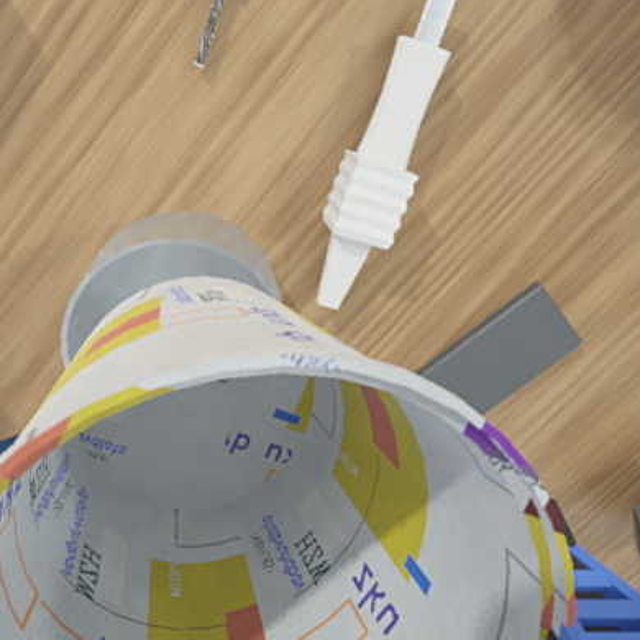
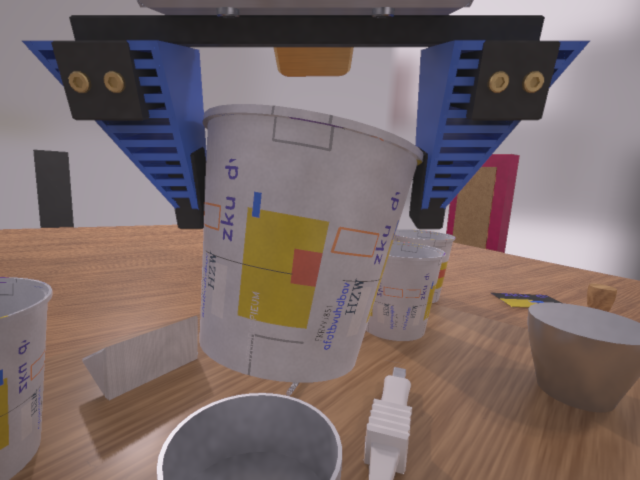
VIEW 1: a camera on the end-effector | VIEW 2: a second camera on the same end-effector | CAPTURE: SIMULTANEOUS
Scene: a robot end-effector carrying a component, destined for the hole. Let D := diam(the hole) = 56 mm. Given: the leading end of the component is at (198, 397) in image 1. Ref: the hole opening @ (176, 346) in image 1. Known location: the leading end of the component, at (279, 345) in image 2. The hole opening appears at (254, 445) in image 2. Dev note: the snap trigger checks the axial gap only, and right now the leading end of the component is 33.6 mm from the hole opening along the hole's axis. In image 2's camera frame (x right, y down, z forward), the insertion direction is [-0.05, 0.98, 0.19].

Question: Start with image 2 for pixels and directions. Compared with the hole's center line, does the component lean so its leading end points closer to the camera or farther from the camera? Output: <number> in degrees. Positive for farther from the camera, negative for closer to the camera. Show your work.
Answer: If it were straight, the component would be seen about 64° from end-on
It's seen about 70° from end-on
Its back end leans 70 - 64 = 6° farther from the camera, so its leading end points closer to the camera
Answer: -6

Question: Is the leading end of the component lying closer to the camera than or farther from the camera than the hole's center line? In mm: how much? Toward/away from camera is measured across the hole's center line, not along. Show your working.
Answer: Image 2: leading end at (279, 345), hole at (254, 445)
Image 1: leading end at (198, 397), hole at (176, 346)
Let g be the gap along the axis, d the offset away from image 2's camera, and s the offset to the right in image 2
s ≈ 7.5 mm
In image 2 it looks 28.3 mm out along the axis: 0.77 g + 0.64 d - 0.02 s = 28.3
In image 1 it looks 9.5 mm out along the axis: 0.45 g - 0.85 d - 0.26 s = 9.5
Solving: g = 33.4 mm, d = 4.2 mm
Answer: farther, 4.2 mm

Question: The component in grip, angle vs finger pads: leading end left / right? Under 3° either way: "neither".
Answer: left
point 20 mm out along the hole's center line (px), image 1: (170, 386)
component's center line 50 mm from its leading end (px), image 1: (234, 571)
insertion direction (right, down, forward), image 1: [-0.07, -0.29, 0.96]
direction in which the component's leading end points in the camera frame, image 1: [-0.19, -0.17, 0.97]
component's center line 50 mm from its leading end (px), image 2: (305, 194)
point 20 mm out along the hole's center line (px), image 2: (255, 390)
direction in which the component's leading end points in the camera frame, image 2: [-0.18, 0.98, 0.07]
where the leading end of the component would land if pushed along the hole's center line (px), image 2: (276, 435)
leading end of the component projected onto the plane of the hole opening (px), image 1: (202, 328)

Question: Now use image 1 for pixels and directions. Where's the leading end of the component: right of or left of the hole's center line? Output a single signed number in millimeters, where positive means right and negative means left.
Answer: 6.2

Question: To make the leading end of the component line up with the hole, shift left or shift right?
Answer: left

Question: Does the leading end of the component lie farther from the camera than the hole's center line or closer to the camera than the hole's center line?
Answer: closer
